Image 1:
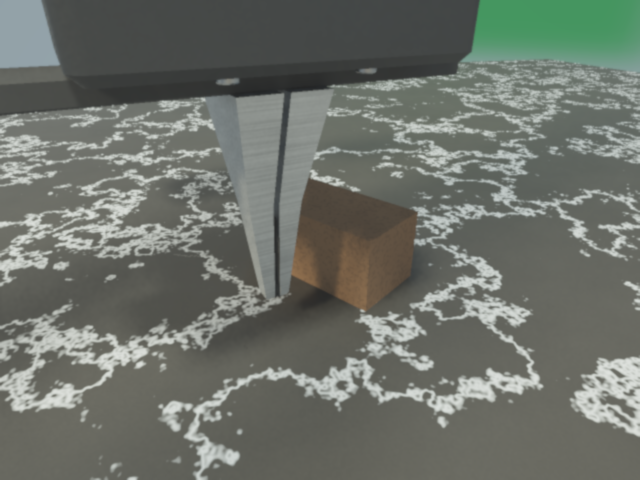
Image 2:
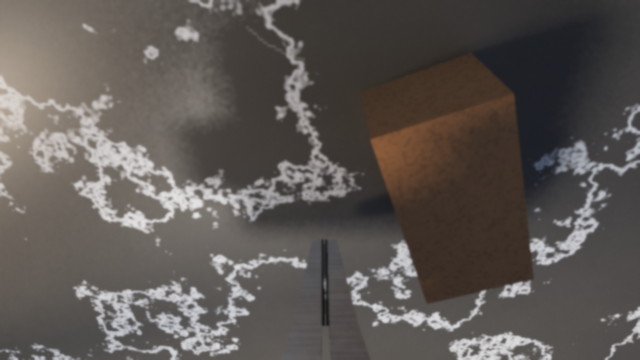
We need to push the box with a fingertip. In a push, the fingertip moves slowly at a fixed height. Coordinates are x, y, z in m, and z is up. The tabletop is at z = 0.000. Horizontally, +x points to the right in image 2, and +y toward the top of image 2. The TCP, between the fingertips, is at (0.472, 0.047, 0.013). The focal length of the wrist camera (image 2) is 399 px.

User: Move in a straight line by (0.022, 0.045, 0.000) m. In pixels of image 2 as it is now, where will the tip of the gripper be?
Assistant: (409, 120)

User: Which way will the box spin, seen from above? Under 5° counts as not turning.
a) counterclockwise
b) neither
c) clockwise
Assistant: c

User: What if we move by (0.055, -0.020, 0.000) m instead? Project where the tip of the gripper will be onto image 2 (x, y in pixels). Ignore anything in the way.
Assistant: (479, 286)

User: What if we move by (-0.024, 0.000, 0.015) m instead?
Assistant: (244, 279)

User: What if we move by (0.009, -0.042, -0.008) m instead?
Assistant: (346, 308)
